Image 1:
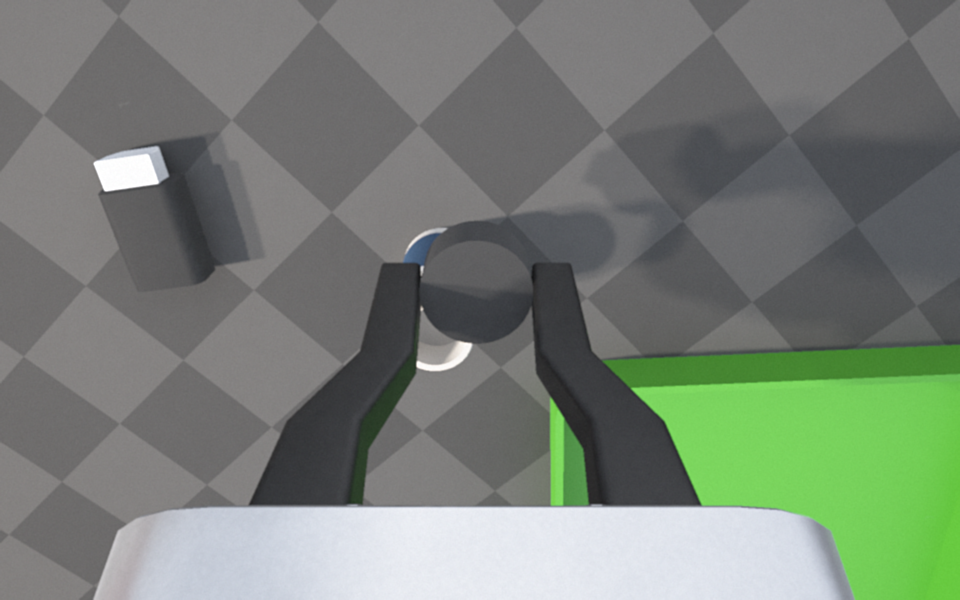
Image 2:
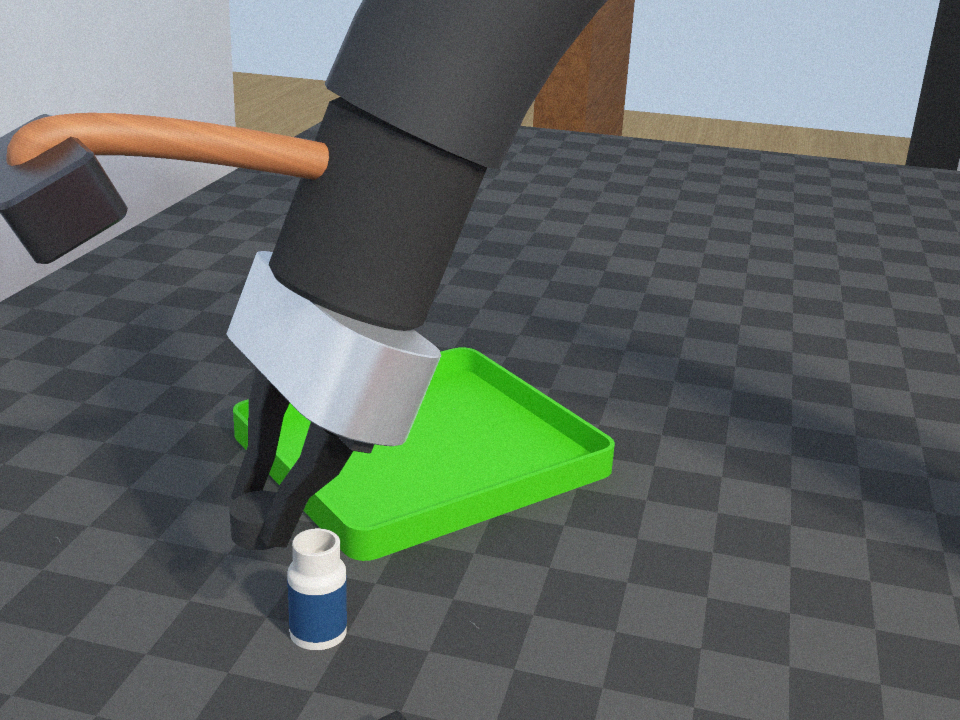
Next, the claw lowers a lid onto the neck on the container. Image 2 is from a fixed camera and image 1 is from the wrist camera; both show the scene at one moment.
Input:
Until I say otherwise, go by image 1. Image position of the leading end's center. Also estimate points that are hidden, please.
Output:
(476, 270)

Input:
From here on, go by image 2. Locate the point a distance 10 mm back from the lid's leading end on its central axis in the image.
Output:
(259, 512)

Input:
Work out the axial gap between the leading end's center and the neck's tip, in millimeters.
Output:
4.0 mm

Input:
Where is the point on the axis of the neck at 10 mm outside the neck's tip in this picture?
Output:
(315, 521)

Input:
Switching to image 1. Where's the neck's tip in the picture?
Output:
(434, 337)

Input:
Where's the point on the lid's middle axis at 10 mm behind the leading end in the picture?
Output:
(476, 288)

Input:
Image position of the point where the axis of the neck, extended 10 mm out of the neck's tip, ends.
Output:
(431, 358)

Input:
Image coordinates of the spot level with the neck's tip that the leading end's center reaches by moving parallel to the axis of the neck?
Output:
(476, 263)

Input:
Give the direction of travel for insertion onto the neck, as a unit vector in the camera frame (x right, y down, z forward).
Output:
[0.00, -0.43, 0.90]

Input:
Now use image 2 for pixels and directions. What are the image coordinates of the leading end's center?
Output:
(260, 533)

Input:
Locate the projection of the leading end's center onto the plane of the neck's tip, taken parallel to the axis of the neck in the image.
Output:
(261, 541)

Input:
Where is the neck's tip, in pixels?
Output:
(316, 541)

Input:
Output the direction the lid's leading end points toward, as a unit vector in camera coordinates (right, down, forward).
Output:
[-0.04, 0.90, 0.42]
